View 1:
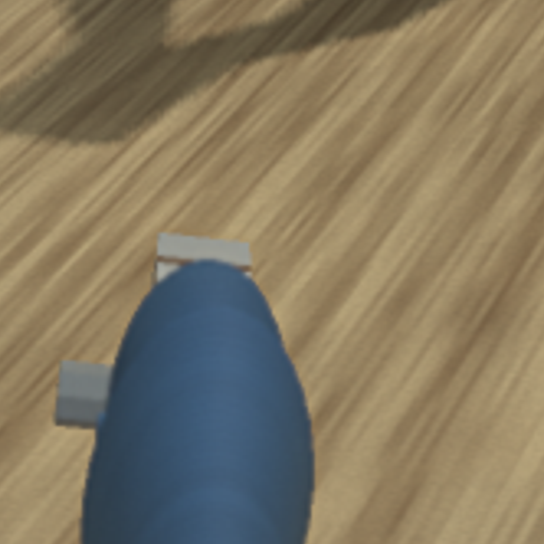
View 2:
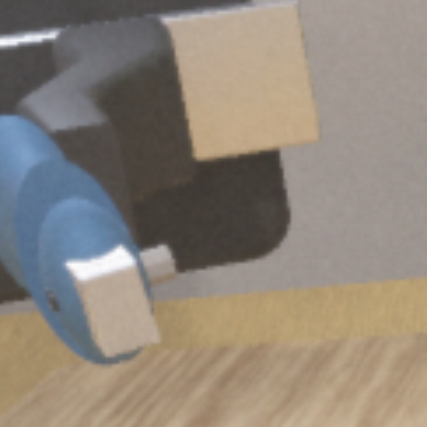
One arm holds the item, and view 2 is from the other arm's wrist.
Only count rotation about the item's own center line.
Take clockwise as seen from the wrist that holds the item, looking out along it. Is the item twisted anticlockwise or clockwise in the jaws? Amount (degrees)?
7° clockwise

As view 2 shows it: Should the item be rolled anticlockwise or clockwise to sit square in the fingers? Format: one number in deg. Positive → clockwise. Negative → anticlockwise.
+7

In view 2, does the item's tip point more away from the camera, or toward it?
Toward

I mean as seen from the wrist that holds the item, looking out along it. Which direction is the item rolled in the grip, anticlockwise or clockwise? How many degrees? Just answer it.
7° clockwise

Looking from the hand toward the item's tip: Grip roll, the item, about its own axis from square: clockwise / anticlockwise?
Clockwise
